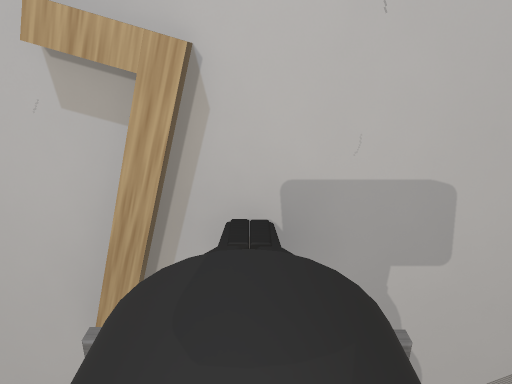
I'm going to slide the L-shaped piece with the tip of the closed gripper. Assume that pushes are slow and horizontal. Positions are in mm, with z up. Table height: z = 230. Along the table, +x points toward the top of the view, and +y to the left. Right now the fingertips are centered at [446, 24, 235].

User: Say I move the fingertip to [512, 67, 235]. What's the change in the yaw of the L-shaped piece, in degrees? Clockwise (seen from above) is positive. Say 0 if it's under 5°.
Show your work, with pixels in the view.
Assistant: The push goes from [249, 244] to [138, 99].
In the view, it goes mostly up.
The center of mass is at [127, 181].
The push's line passes right of the center of mass.
Pushing up, right of the center of mass, turns it counterclockwise.
Answer: -16
